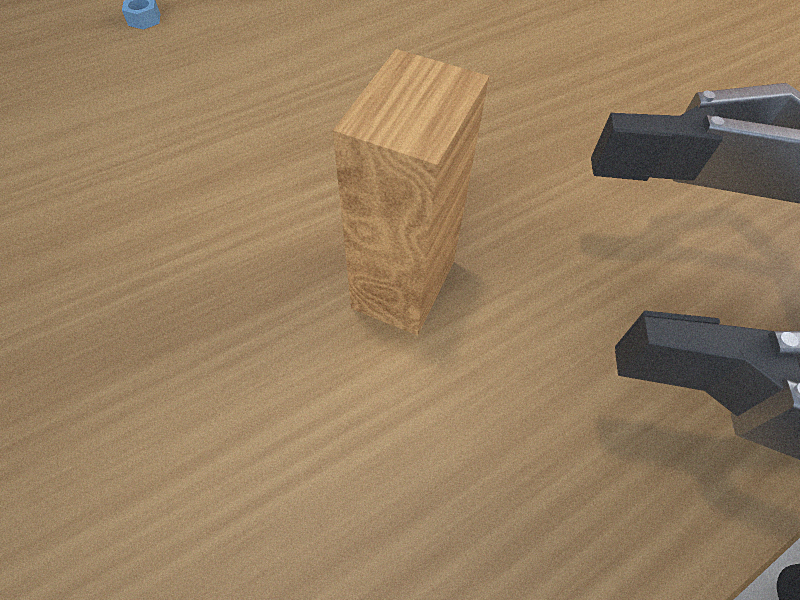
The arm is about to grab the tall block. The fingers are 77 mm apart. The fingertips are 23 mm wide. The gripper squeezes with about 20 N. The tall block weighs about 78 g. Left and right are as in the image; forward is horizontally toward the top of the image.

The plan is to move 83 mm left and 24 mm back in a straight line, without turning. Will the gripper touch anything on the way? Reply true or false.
true
